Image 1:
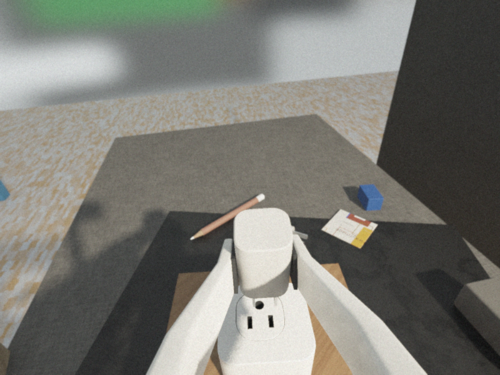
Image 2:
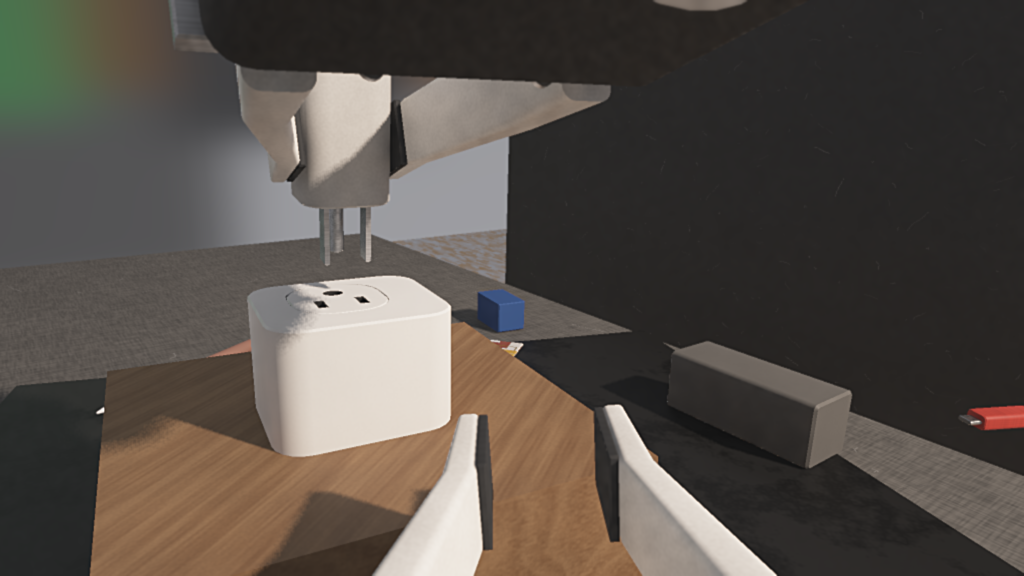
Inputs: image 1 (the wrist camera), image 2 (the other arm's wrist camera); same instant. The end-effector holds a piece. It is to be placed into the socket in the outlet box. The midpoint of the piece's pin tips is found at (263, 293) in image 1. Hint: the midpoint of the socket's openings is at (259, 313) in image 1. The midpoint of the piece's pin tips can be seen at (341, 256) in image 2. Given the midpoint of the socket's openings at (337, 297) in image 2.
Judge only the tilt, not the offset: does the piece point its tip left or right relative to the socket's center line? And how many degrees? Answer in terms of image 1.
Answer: 0°
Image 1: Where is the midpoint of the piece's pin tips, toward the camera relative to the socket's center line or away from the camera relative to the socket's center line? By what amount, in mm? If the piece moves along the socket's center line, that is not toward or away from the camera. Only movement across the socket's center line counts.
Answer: 5.8 mm away
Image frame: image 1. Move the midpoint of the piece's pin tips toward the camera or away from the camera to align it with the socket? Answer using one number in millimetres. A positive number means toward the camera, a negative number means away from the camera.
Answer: 5.8
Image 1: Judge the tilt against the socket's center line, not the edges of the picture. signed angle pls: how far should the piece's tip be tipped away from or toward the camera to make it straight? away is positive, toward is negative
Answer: -5°
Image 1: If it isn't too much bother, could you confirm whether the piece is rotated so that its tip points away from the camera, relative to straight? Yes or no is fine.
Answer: Yes
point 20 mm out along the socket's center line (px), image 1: (258, 294)
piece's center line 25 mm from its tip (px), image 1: (263, 269)
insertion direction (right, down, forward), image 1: [0.05, 0.82, 0.57]
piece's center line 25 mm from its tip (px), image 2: (340, 178)
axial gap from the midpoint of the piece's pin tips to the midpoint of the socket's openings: 12.0 mm
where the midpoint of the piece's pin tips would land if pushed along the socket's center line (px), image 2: (342, 292)
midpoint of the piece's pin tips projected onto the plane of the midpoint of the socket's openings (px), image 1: (264, 305)
